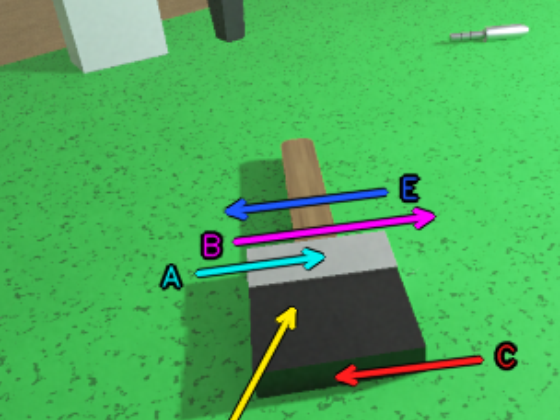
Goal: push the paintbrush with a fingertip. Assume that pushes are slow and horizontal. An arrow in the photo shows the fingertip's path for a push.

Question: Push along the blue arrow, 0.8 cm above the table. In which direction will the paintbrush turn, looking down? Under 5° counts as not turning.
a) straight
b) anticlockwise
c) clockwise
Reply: b

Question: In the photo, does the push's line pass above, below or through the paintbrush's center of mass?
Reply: Above it

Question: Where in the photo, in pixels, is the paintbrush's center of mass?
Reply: [319, 259]

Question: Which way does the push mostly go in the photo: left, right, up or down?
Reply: left

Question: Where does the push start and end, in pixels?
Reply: From [384, 192] to [229, 211]
